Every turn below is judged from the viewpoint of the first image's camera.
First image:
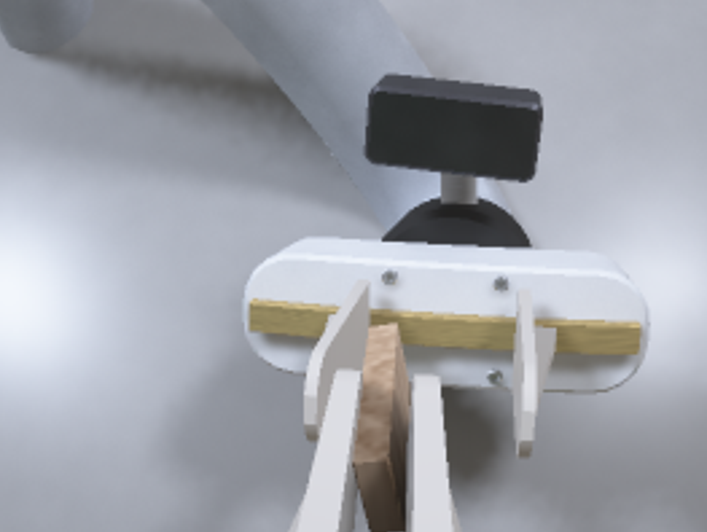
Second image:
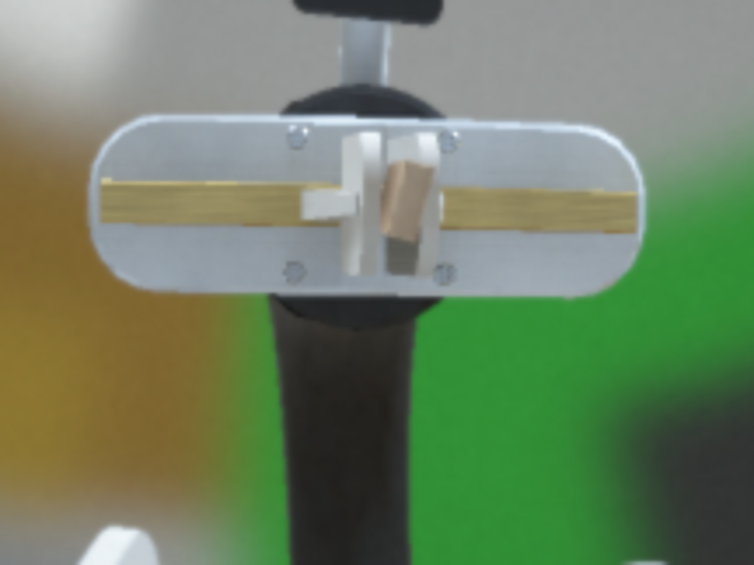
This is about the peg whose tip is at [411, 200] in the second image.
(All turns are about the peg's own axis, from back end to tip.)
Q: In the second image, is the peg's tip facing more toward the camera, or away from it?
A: toward
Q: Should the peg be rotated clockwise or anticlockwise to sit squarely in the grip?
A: clockwise
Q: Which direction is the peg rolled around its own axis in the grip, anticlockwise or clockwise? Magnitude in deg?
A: 13 degrees anticlockwise
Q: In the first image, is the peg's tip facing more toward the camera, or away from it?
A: away
